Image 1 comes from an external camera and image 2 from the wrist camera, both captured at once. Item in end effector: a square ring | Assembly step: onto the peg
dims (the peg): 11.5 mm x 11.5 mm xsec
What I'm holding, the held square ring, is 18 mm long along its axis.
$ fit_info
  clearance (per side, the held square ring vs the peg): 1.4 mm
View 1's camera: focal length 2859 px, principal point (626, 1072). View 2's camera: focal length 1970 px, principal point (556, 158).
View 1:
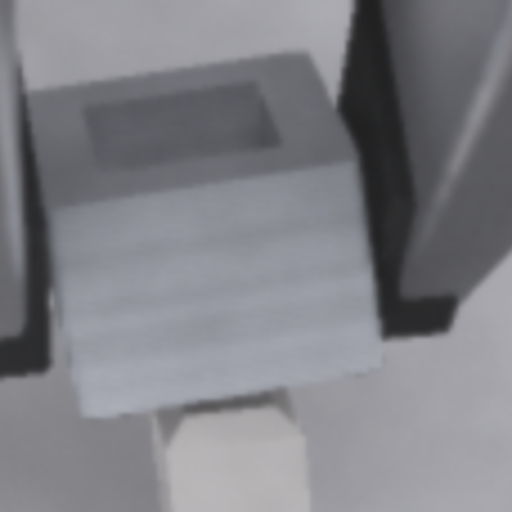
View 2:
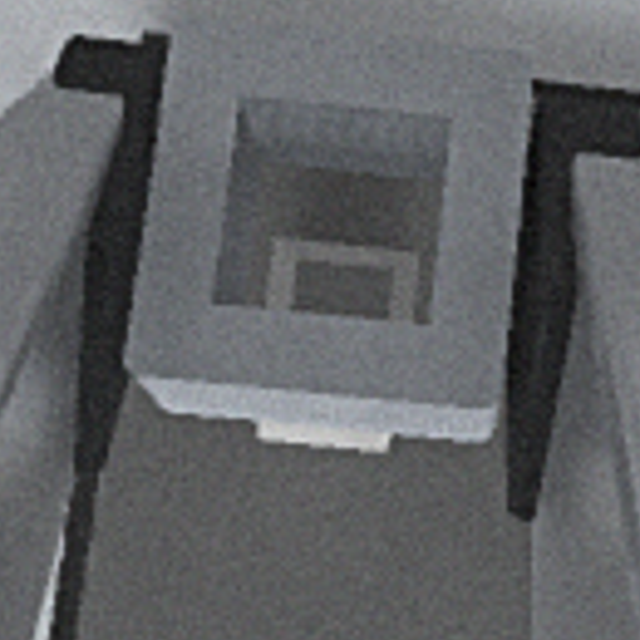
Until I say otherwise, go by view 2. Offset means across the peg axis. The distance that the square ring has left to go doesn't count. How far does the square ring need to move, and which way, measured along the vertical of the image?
2.7 mm toward the bottom

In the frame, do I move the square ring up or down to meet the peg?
down

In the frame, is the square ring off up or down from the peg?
up

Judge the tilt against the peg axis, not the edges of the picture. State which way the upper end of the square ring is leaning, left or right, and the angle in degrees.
Left, 4 degrees

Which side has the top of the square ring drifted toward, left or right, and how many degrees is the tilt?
Left, 4°

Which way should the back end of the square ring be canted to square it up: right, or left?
It should be canted right.

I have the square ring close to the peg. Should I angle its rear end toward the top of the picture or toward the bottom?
Top
